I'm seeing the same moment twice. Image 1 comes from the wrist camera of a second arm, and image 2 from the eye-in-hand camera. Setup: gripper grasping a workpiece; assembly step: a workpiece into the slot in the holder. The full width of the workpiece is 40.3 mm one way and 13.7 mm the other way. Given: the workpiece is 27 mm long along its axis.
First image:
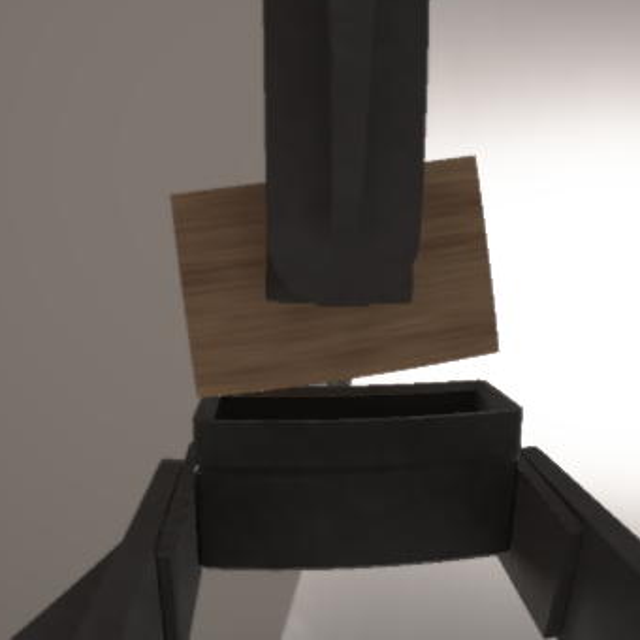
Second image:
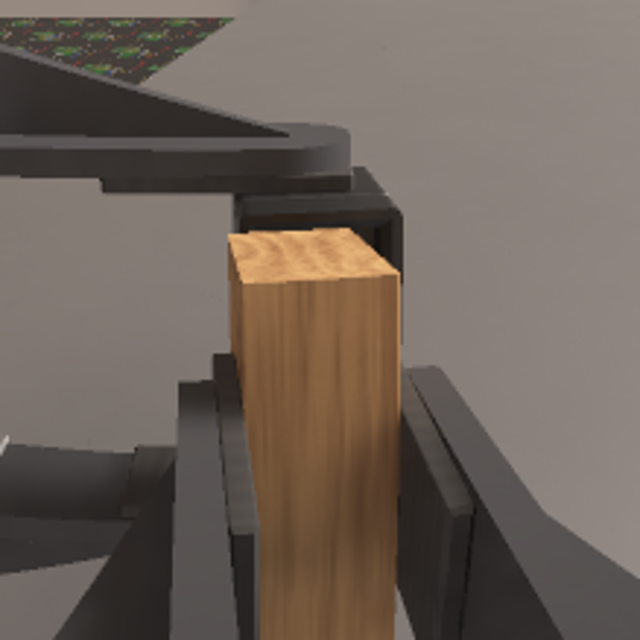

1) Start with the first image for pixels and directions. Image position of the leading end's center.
[346, 368]
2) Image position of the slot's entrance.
[355, 401]
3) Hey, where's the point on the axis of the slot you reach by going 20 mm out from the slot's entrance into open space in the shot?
[357, 267]
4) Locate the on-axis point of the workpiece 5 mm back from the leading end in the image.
[342, 333]
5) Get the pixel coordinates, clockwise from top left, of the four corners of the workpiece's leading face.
[208, 375], [470, 337], [500, 352], [197, 398]
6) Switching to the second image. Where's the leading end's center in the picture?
[291, 399]
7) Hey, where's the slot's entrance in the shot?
[321, 389]
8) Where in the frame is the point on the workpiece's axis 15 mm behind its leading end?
[307, 445]
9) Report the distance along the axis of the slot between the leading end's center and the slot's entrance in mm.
6.2 mm
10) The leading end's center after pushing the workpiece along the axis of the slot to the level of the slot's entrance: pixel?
[286, 377]
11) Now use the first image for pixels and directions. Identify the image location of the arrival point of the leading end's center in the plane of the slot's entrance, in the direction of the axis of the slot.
[346, 409]
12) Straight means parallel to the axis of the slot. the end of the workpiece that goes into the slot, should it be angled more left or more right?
left
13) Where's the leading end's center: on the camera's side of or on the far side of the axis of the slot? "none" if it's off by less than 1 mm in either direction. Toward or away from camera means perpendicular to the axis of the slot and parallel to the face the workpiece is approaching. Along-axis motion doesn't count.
Camera's side
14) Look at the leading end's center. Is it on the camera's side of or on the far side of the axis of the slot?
Camera's side
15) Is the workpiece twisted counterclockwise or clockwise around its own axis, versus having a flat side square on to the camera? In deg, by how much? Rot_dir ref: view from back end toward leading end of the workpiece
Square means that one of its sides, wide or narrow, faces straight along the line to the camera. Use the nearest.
4.6° counterclockwise
